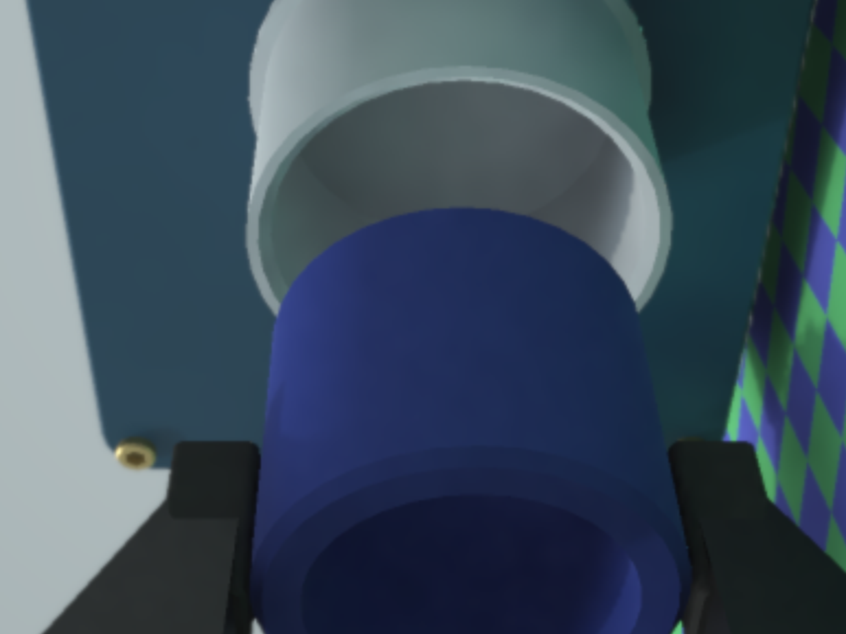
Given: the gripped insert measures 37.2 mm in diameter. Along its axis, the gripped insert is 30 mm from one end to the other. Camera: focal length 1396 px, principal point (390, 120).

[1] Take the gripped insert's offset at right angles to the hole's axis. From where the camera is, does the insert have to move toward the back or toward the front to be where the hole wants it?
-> back
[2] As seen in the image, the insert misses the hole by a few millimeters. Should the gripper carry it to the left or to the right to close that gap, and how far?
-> To the right, 0.9 mm
